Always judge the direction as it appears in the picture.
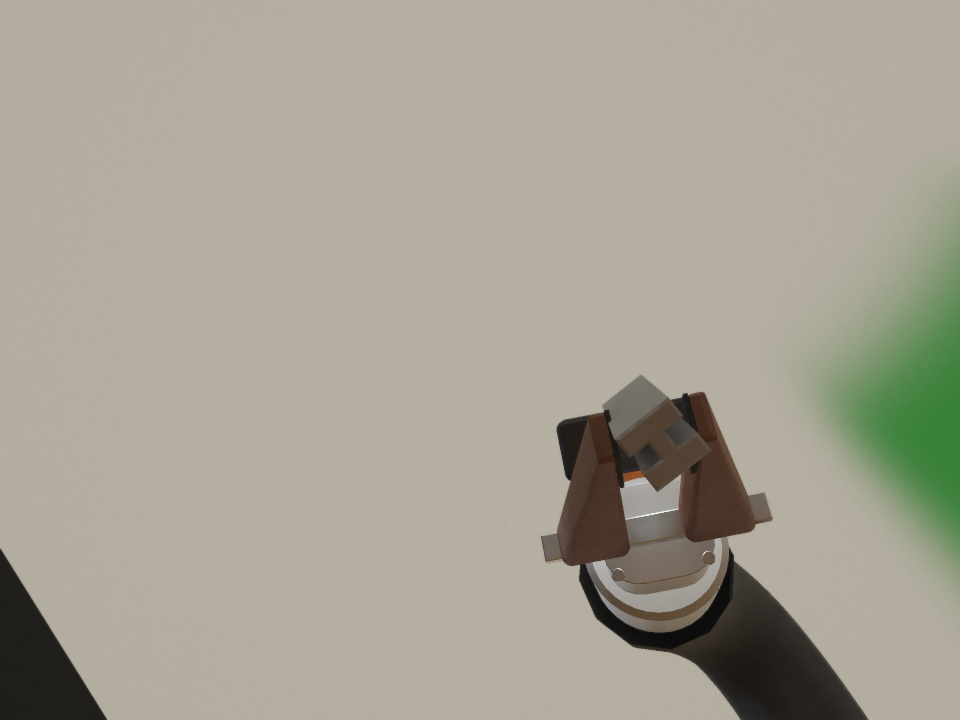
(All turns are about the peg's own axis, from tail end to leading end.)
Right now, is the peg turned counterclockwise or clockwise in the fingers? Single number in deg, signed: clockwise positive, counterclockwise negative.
-26
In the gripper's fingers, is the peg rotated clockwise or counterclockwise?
counterclockwise
